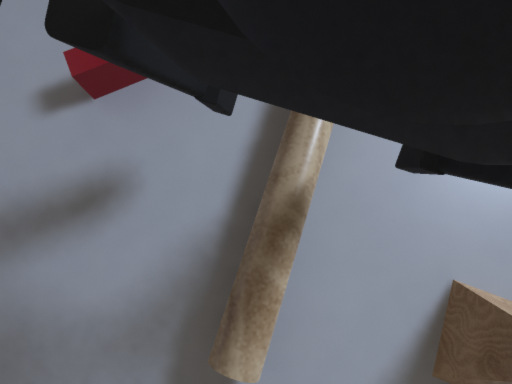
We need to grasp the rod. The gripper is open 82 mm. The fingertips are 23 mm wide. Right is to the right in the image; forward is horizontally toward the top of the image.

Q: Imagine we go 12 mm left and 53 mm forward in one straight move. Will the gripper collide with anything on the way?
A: No.
